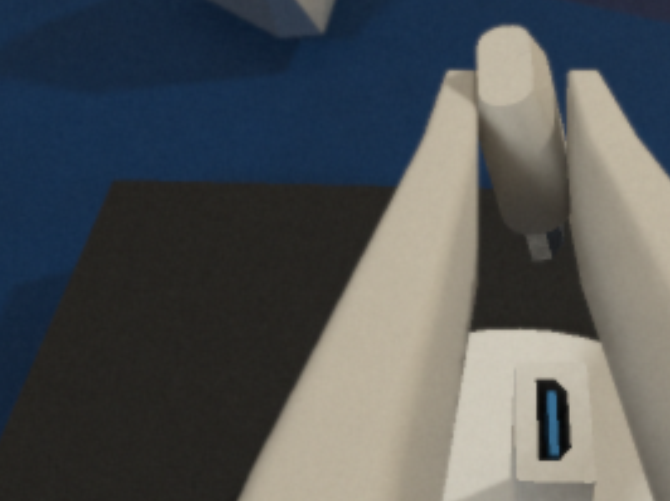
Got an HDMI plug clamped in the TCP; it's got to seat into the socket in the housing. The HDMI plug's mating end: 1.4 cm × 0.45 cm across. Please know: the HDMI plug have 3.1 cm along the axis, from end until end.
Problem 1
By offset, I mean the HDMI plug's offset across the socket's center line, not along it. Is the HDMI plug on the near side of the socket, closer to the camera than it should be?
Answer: No

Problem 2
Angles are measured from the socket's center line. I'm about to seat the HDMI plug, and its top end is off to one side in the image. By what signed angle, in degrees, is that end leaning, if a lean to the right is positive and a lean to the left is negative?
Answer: -12°

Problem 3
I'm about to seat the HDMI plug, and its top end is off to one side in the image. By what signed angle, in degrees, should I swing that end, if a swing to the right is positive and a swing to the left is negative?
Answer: 12°

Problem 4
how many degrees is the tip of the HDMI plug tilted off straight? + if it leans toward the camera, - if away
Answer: -8°

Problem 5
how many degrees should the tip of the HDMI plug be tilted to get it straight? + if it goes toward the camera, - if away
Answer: +8°

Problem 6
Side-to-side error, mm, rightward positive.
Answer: -3.0 mm

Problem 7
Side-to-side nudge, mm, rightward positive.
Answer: 3.0 mm

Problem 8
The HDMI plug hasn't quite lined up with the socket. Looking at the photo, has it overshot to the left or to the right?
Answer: It has overshot to the left.
